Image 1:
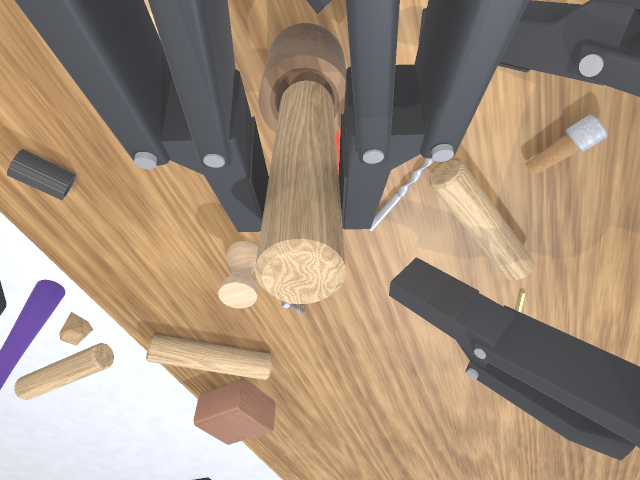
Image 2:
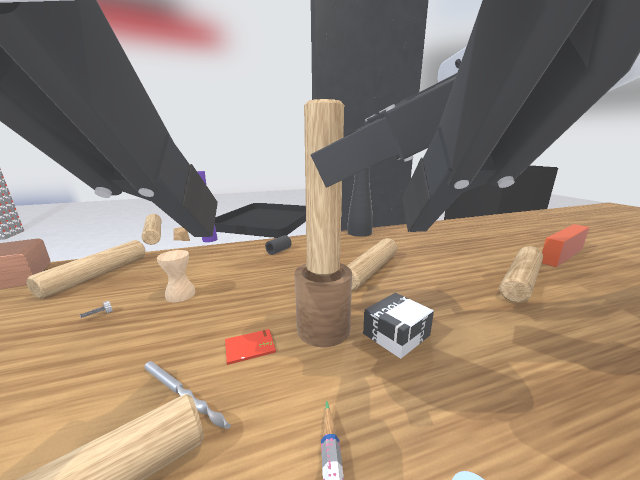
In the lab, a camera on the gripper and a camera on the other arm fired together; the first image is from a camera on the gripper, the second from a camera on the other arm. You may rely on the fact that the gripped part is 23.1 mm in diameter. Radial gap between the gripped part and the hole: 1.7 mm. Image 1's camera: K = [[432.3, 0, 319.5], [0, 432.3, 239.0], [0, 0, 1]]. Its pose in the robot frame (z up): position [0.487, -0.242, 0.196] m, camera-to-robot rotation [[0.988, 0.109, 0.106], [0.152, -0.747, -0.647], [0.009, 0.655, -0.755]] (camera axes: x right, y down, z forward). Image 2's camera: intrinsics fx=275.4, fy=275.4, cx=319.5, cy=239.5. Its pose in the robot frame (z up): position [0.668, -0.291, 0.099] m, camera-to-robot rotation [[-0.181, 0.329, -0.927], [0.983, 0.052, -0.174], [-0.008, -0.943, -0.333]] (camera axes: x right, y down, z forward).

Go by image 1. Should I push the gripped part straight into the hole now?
Yes. It's lined up and straight, so slide it straight in.
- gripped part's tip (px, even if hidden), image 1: (306,105)
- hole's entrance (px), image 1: (304,102)
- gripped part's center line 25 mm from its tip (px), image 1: (305,131)
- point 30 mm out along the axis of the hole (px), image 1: (303,134)
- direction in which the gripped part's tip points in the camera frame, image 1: [-0.01, -0.65, 0.76]
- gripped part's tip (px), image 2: (323,269)
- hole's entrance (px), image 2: (323,272)
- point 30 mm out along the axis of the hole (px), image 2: (323,231)
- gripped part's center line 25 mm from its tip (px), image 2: (323,235)
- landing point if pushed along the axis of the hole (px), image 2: (323,272)
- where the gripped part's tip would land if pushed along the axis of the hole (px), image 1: (306,102)

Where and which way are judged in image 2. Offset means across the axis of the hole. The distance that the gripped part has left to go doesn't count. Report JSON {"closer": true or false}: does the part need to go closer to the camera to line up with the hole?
{"closer": false}

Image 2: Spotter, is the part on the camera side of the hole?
Yes

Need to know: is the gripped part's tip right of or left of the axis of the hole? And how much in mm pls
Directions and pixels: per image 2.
0 mm

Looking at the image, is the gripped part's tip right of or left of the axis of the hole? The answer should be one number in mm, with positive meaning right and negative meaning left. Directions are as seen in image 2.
0
